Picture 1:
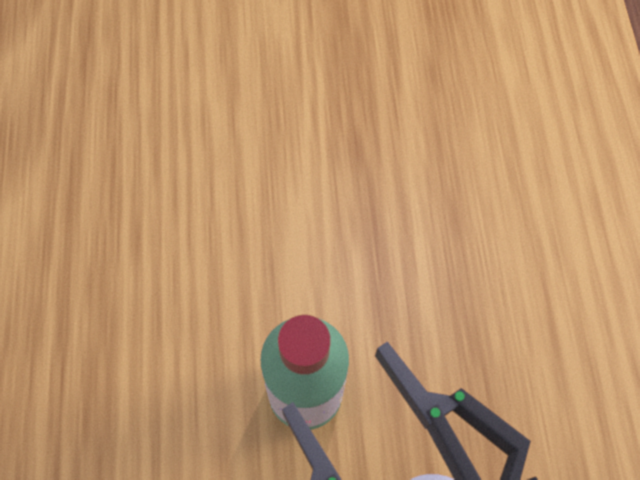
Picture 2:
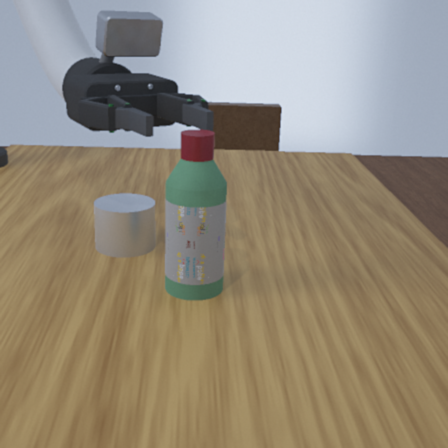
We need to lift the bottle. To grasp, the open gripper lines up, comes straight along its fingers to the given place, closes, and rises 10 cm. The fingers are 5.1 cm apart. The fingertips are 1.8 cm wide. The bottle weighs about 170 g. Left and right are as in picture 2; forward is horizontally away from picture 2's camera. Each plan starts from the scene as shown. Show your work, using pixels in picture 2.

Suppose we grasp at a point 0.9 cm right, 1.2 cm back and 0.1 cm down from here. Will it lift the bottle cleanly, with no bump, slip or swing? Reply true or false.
Open fingertips: (162, 131) and (217, 126)
Their height above the table: 14.1 cm
Way in: clear.
The fingers overlap it by 0.3 cm from their tips.
They meet a corner or a slope.
That's too steep for friction to hold.
Answer: false

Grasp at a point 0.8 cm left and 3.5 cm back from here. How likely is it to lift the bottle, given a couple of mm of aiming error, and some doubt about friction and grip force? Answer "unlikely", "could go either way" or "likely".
Open fingertips: (138, 134) and (195, 129)
Their height above the table: 14.3 cm
Way in: a finger hits the bottle at (190, 129).
Answer: unlikely

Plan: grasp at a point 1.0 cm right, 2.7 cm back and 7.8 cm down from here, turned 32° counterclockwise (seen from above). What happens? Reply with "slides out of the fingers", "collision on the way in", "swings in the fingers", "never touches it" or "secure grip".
Open fingertips: (173, 229) and (203, 212)
Their height above the table: 6.5 cm
Way in: the body of the gripper hits the steel cylinder at (96, 199).
Answer: collision on the way in
